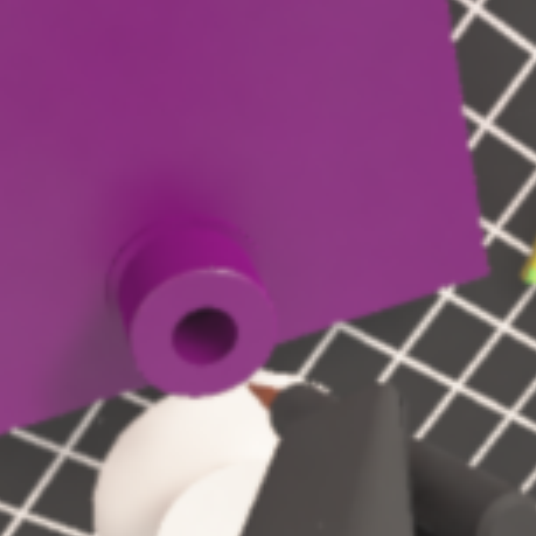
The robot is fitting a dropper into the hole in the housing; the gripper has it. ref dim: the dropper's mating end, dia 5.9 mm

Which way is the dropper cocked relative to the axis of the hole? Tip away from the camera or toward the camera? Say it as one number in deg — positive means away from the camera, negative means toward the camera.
12
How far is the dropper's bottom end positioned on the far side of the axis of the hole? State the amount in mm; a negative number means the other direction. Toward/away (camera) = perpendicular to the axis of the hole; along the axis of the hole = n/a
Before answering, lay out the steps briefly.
Tip at x=249, y=385, hole at x=205, y=336
Gap along the axis ≈ 20.9 mm
Pushed straight in, it lands at x=223, y=320
Its miss has a component of 8.5 px toward the camera
Scale that way ≈ 5.1 px/mm
Offset = 8.5 / 5.1 = 1.7 mm
=> -1.7
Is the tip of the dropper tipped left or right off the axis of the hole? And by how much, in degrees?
left, 17 deg
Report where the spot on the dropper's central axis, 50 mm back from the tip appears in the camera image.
x=422, y=483
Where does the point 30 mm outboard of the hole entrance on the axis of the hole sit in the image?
x=242, y=436
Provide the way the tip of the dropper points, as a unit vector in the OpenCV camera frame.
[-0.49, -0.16, 0.85]
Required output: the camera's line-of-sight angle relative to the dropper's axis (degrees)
28 deg
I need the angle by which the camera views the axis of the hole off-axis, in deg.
32 deg
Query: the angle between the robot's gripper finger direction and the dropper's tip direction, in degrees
35 deg
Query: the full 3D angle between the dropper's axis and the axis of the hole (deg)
20 deg
